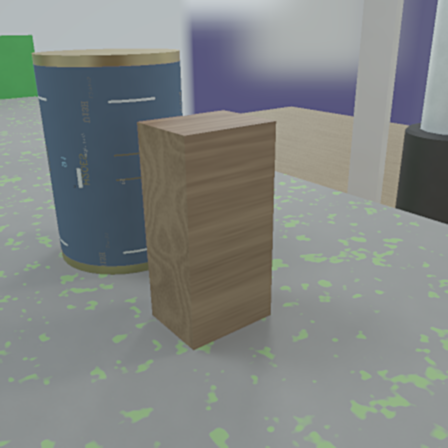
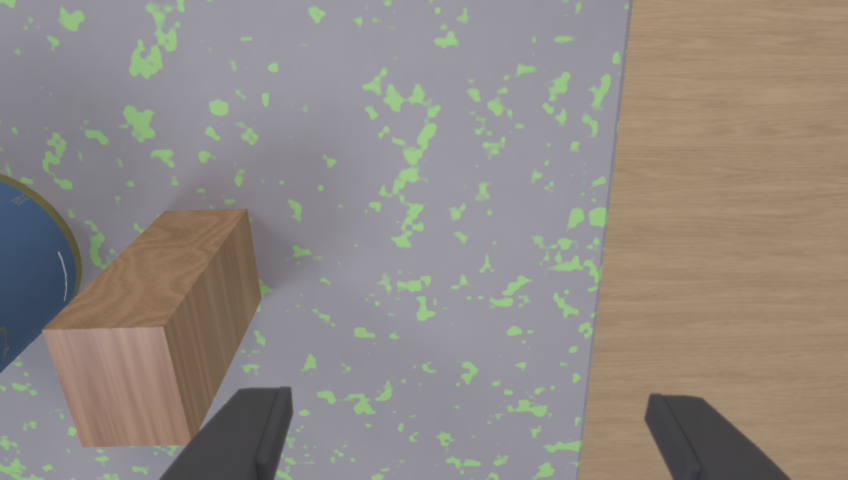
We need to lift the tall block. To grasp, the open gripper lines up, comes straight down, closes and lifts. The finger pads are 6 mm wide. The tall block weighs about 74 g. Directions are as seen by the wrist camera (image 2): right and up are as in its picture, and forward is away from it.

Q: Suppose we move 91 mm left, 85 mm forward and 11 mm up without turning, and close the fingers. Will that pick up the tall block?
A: Yes

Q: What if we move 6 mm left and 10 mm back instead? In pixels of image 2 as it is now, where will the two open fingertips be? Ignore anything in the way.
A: (246, 414) and (633, 421)

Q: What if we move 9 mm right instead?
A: (342, 398) and (694, 405)

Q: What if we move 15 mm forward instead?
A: (308, 379) and (619, 385)

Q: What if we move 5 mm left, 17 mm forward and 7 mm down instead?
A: (285, 409) and (590, 415)

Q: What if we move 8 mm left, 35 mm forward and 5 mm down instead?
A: (290, 382) and (556, 387)
